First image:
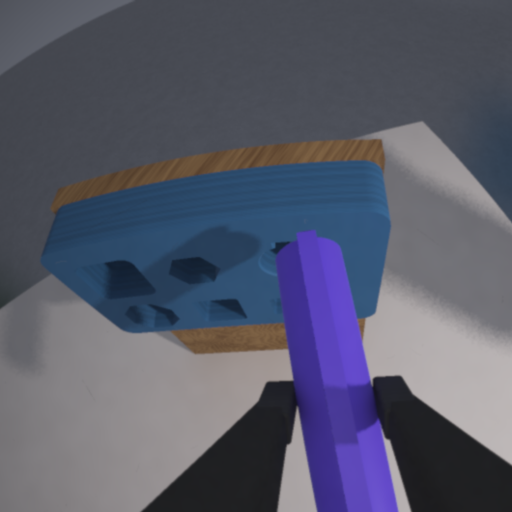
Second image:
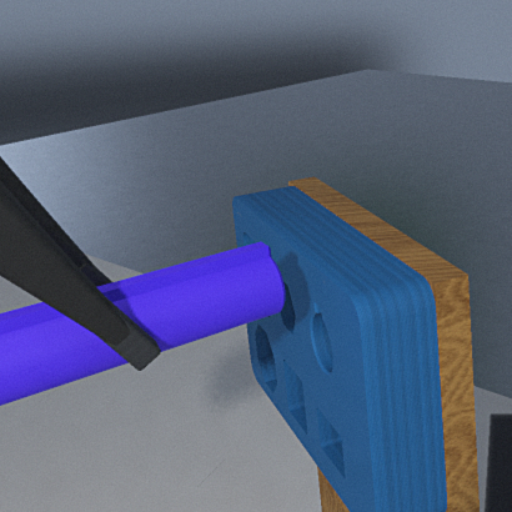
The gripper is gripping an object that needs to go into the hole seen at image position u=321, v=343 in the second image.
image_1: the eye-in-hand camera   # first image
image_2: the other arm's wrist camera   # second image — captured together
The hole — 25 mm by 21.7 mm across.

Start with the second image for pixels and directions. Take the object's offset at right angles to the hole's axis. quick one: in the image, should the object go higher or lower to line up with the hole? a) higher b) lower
b

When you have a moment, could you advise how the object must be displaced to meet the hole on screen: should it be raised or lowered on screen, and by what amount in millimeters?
Lowered, 25 mm

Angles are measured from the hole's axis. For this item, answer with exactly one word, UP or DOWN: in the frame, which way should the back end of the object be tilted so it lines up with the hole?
UP

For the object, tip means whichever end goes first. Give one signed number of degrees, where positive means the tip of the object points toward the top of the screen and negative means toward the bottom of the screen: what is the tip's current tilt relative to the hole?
4.0

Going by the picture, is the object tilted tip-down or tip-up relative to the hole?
tip-up

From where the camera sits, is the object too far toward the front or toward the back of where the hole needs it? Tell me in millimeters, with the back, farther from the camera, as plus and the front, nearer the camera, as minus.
-24 mm

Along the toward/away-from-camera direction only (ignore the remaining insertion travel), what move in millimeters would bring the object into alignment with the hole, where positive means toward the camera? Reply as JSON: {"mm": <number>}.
{"mm": -24}

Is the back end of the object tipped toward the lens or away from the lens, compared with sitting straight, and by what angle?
Toward the lens, 6.9°

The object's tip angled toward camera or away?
away
